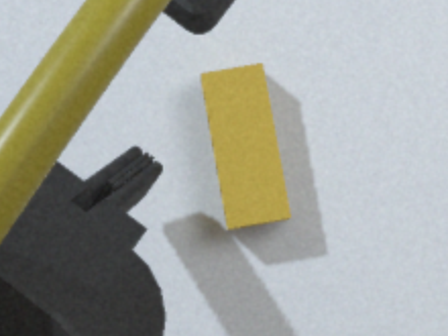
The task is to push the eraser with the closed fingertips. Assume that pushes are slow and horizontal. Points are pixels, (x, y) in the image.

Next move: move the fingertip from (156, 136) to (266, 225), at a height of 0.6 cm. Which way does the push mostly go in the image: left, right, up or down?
right

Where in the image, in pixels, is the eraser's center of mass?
(244, 146)

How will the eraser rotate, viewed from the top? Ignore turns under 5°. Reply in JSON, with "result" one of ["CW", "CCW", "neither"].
{"result": "CCW"}
